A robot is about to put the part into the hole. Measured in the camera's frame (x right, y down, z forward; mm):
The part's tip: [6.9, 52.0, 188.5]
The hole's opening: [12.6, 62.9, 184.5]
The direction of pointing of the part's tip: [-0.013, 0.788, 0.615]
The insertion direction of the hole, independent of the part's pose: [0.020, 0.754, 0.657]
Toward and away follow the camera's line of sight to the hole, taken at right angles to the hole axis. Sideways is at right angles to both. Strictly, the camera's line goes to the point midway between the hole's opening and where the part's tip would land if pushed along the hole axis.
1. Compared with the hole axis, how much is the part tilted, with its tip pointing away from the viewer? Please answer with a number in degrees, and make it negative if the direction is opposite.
-3
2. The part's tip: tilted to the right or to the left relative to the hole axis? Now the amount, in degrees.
Left, 2°
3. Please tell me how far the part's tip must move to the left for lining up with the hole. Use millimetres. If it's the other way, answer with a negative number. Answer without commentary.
-6
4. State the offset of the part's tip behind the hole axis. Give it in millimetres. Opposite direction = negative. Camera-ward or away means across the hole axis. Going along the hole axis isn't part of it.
+10
